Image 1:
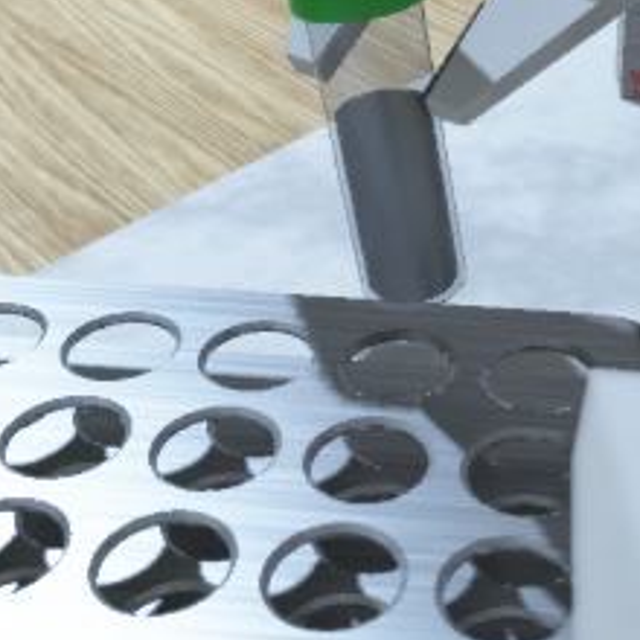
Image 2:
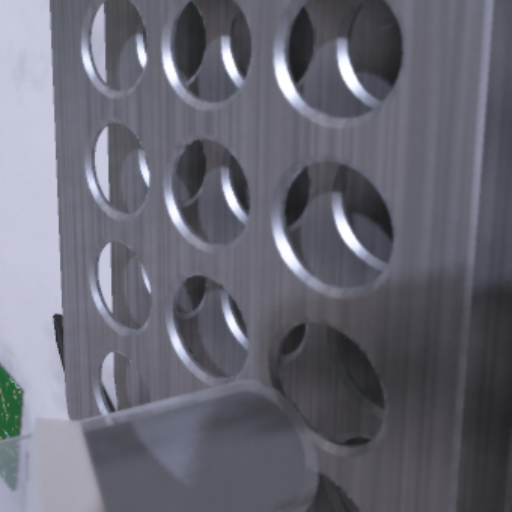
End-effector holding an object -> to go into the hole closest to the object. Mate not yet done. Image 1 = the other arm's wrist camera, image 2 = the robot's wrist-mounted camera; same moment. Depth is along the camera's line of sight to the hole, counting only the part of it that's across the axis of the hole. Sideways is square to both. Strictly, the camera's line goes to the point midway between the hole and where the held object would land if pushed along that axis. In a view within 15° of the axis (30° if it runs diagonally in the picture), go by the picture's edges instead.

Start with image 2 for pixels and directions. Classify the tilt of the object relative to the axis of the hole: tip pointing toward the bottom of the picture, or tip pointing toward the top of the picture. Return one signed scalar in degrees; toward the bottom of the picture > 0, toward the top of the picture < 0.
5

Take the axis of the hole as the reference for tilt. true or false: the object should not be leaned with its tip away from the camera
true

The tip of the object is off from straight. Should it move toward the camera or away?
toward

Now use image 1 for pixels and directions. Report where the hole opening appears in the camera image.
(398, 364)

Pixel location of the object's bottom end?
(415, 285)

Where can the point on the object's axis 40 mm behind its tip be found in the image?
(374, 68)

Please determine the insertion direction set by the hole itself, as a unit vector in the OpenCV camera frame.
[-0.01, 0.87, 0.49]

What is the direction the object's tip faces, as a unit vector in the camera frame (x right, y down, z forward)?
[0.12, 0.87, 0.48]

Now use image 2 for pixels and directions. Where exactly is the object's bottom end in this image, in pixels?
(267, 446)

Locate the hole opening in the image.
(323, 385)

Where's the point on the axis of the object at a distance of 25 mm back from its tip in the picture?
(124, 492)

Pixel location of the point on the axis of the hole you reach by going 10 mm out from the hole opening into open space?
(277, 406)

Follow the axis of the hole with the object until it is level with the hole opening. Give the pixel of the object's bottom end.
(337, 411)

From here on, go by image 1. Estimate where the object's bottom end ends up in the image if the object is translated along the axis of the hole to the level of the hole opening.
(418, 356)

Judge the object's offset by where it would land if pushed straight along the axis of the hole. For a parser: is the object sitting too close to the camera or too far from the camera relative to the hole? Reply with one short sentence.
It is too far from the camera.

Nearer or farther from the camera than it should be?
farther
